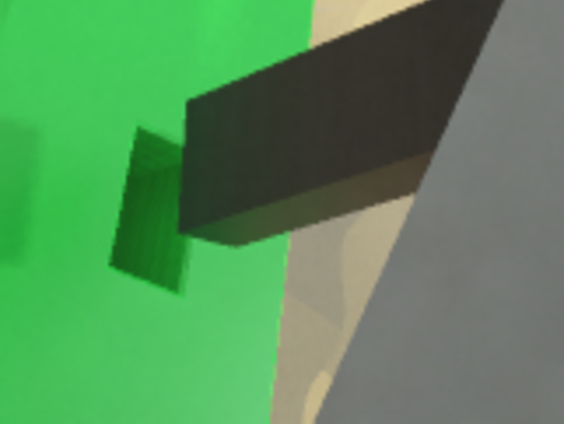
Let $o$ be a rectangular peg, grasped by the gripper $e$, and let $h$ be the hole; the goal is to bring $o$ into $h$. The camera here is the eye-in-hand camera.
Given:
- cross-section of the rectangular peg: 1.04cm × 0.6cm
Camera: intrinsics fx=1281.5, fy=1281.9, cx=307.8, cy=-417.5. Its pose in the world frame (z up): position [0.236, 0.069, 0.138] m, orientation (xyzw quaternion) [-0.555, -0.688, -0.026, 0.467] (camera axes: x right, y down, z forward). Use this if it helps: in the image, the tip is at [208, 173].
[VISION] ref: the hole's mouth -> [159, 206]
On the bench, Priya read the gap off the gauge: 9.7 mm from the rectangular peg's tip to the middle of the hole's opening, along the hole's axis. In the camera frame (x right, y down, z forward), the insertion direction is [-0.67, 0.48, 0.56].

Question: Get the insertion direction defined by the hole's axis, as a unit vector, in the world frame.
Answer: [0.00, 0.00, -1.00]
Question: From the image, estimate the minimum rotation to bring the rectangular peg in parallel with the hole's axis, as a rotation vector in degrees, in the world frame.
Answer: [0, 0, 0]
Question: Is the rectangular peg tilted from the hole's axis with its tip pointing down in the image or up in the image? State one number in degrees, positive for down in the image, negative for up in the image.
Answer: 0
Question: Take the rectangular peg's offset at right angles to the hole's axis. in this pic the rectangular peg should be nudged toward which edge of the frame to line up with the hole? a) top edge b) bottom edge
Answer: b
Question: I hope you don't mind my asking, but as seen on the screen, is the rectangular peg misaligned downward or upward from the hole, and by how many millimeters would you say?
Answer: Upward, 1.2 mm
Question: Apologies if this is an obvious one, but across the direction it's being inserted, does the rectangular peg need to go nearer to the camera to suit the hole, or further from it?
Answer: further
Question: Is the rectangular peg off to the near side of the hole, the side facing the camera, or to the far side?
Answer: near
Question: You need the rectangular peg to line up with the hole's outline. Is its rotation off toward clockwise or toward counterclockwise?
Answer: It's off toward counterclockwise.
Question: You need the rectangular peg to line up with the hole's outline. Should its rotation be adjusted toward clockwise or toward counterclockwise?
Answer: It should be adjusted toward clockwise.
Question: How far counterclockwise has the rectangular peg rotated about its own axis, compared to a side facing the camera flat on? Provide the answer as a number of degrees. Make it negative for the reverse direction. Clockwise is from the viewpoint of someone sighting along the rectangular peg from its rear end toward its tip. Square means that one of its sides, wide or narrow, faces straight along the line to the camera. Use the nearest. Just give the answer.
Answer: -26
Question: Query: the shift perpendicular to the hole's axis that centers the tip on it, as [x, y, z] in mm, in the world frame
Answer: [0.4, 2.3, 0.0]
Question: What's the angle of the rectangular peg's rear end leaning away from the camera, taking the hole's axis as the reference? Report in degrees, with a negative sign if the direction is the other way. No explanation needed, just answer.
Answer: 0
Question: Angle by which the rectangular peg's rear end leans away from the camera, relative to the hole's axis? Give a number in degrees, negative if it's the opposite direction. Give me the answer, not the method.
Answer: 0
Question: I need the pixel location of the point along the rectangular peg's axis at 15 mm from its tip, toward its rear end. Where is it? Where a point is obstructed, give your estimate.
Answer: [330, 129]
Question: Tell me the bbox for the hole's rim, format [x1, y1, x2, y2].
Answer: [111, 124, 203, 292]
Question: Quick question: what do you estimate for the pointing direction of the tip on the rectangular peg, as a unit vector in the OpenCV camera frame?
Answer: [-0.67, 0.49, 0.57]
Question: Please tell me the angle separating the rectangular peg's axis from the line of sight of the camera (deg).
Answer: 40
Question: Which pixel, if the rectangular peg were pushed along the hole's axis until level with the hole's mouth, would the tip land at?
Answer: [138, 198]
